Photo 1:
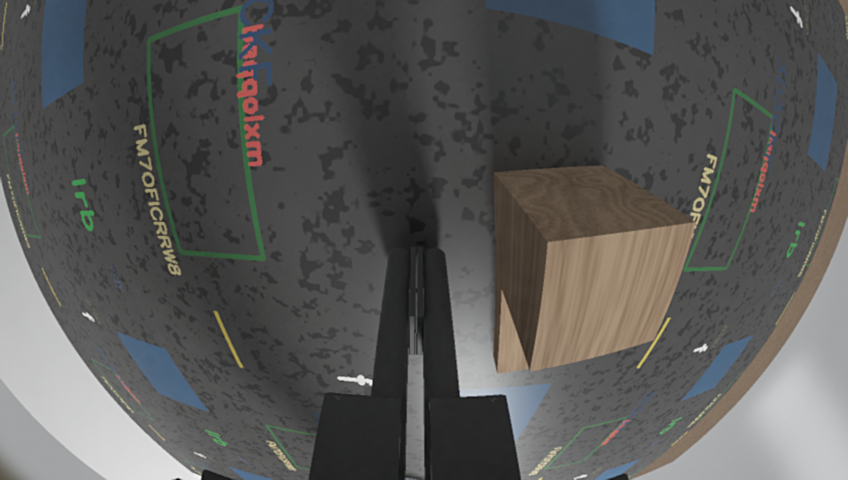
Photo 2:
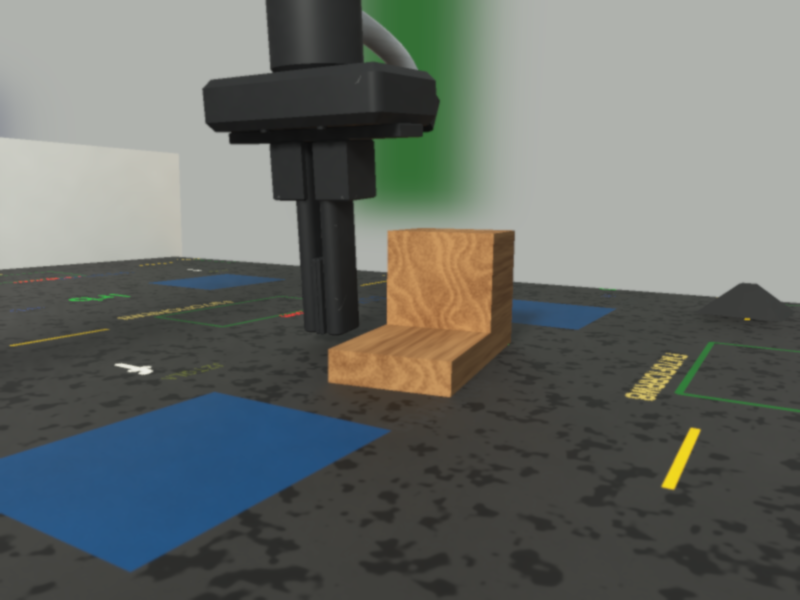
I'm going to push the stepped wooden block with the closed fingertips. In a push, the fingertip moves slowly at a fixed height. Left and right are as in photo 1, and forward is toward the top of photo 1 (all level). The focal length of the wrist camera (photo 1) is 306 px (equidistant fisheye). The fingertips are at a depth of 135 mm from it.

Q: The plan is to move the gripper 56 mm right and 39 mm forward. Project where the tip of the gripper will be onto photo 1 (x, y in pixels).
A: [551, 183]

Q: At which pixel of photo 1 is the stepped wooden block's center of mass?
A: [568, 273]

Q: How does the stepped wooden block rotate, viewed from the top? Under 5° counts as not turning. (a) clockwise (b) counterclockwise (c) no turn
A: a
